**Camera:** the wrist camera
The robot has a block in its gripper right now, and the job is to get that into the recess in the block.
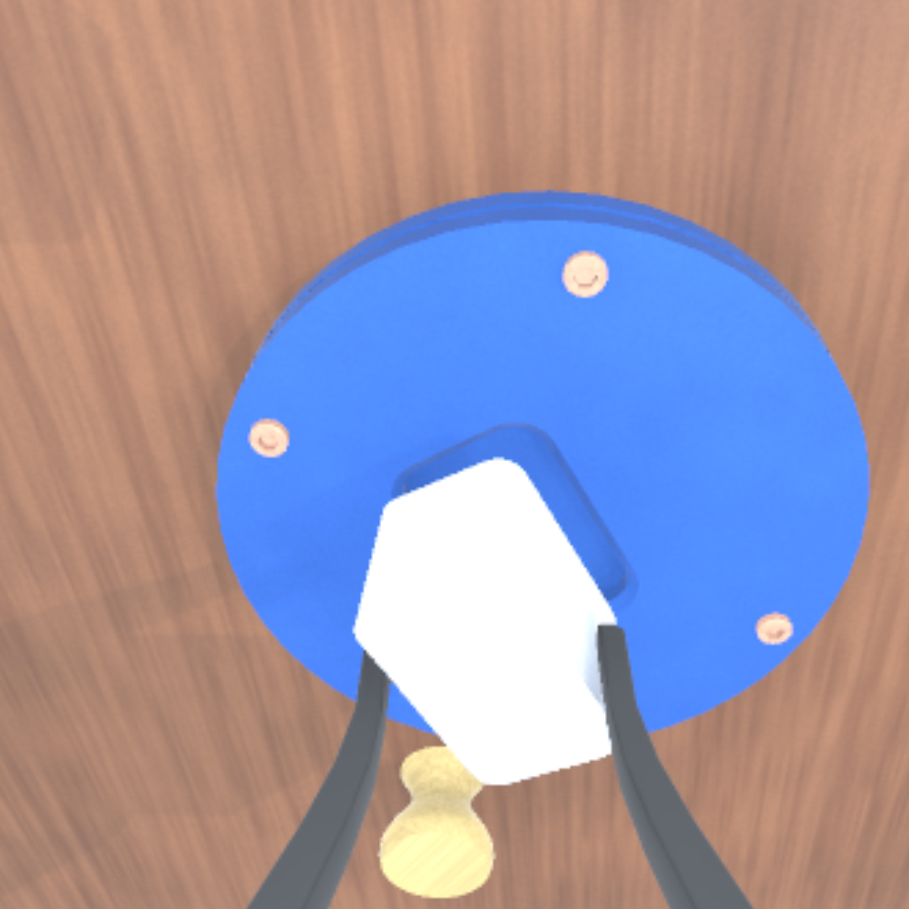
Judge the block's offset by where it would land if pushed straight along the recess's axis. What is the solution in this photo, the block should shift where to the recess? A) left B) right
B
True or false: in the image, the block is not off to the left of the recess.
False
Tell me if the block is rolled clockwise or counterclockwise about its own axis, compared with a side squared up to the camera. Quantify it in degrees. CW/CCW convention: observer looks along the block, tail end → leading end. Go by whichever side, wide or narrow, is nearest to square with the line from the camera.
counterclockwise, 32.2 degrees
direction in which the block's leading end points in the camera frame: [0.07, -0.64, 0.77]
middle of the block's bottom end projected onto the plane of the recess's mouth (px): (504, 518)
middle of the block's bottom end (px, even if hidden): (502, 568)
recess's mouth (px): (518, 544)
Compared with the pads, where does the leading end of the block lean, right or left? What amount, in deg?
right, 4.1 degrees
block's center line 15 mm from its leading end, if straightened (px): (500, 627)
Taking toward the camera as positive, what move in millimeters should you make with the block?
-6 mm
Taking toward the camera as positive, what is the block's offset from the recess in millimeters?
6 mm
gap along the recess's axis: 14 mm
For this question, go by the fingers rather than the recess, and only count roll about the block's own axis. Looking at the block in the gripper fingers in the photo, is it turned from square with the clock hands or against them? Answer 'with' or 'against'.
against
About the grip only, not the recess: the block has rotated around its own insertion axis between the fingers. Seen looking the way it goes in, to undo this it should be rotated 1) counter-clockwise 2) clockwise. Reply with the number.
2
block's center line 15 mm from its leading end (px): (497, 629)
